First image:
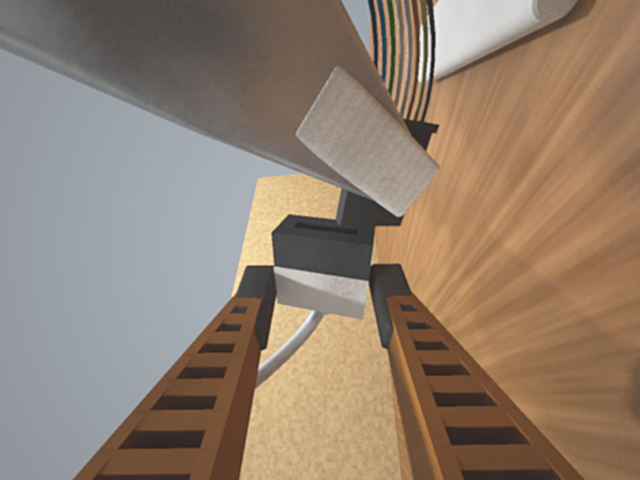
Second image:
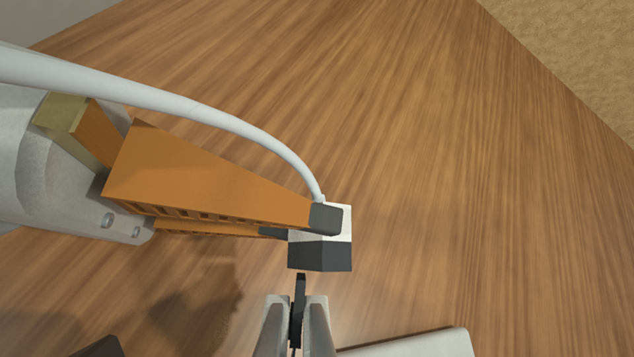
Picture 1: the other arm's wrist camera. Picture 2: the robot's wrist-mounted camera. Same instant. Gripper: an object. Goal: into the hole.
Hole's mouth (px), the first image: (325,227)
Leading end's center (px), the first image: (368,223)
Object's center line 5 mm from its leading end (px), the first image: (372,207)
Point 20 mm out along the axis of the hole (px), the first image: (328,159)
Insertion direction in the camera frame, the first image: [-0.02, 0.87, 0.49]
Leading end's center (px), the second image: (301,276)
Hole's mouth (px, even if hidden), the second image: (317,269)
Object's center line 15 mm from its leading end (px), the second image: (298,309)
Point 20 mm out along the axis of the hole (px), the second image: (316,320)
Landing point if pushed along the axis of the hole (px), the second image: (301,268)
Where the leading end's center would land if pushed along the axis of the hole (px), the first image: (367,234)
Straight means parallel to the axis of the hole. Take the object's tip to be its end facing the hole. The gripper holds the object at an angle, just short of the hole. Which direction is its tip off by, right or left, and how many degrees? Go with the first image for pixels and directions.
Left, 7 degrees
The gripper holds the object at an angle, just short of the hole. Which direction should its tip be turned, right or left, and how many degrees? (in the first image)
Right, 7 degrees
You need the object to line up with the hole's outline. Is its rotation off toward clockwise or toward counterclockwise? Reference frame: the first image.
It's off toward counterclockwise.
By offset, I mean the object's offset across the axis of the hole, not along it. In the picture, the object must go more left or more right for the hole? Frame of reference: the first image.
More left
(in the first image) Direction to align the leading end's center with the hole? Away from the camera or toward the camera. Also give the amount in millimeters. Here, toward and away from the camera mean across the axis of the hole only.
2.2 mm away
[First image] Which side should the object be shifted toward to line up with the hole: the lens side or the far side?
the far side
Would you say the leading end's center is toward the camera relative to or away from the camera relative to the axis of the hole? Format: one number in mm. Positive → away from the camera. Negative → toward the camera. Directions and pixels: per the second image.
10.2
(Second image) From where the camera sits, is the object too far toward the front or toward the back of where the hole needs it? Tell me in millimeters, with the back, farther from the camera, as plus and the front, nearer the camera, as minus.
+10.2 mm
